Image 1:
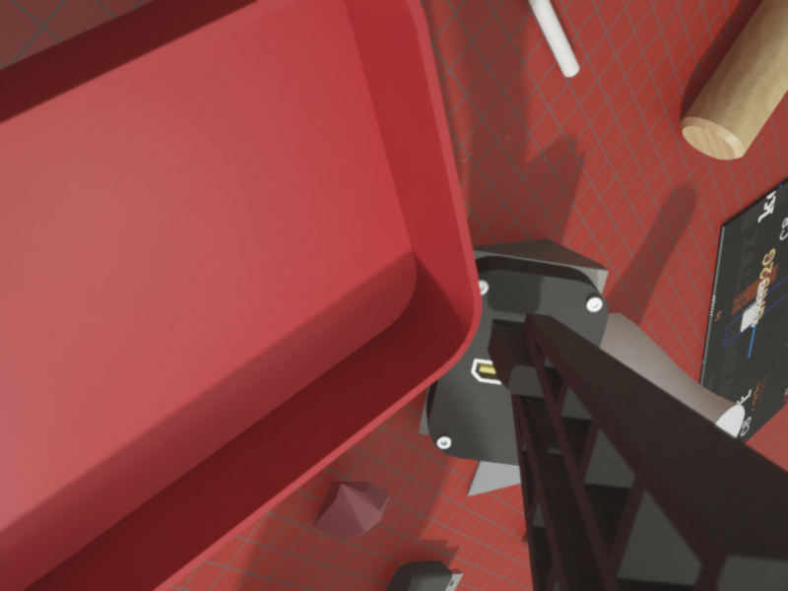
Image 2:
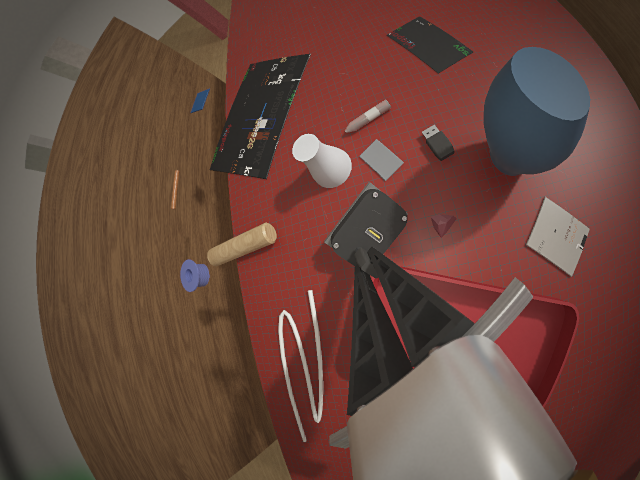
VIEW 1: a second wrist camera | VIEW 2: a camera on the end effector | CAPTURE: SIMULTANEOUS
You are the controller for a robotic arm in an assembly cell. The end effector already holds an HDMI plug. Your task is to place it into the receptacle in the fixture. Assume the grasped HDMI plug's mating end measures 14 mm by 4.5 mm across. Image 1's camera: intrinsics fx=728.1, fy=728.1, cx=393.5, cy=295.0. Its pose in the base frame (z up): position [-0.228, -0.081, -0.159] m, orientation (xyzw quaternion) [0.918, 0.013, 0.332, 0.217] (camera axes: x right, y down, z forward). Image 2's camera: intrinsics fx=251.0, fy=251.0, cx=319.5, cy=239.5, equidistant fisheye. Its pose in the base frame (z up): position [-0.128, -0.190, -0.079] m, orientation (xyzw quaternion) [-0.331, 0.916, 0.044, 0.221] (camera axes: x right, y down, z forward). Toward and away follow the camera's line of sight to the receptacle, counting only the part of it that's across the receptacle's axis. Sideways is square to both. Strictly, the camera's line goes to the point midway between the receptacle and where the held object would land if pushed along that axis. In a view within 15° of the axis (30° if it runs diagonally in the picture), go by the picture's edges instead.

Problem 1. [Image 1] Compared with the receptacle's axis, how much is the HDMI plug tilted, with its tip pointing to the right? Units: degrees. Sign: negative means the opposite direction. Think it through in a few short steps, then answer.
Tip at (516, 329)
20 mm back along its center line: (532, 362)
If it were straight, that would be at (531, 365)
The difference has a component of 1.9 px to the right
At about 4.21 px/mm, that's 1.9 / 4.21 = 0.5 mm
Its tail end leans asin(0.5 / 20) = 1° that way, so its tip points to the left
Answer: -1
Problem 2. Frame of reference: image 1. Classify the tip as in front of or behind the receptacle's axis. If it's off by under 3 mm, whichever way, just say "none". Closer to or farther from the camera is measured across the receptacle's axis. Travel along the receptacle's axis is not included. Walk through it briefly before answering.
Image 1: tip at (516, 329), receptacle at (500, 373)
Image 2: tip at (363, 252), receptacle at (374, 234)
Let g be the gap along the axis, d the offset away from image 1's camera, and s the offset to the right in image 1
s ≈ 8.1 mm
In image 1 it looks -9.9 mm out along the axis: 0.52 g + 0.86 d - 0.03 s = -9.9
In image 2 it looks 4.5 mm out along the axis: 0.4 g - 0.61 d - 0.69 s = 4.5
Solving: g = 4.2 mm, d = -13.8 mm
Answer: In front
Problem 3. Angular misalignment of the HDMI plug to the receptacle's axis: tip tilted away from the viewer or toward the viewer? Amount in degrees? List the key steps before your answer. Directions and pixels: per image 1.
If it were straight, the HDMI plug would be seen about 28° from end-on
It's seen about 26° from end-on
Its tail end leans 28 - 26 = 2° toward the viewer, so its tip points away from the viewer
Answer: Away, 2°
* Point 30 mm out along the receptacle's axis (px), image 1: (519, 435)
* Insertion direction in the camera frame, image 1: [-0.02, -0.40, 0.92]
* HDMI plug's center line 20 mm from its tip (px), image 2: (368, 263)
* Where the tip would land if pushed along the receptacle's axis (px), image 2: (362, 250)
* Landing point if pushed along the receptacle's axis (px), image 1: (513, 322)
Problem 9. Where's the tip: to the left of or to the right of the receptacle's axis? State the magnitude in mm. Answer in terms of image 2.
Left, 9.4 mm
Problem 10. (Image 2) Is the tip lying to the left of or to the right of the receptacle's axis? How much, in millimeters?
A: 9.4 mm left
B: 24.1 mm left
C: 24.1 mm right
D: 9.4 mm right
A
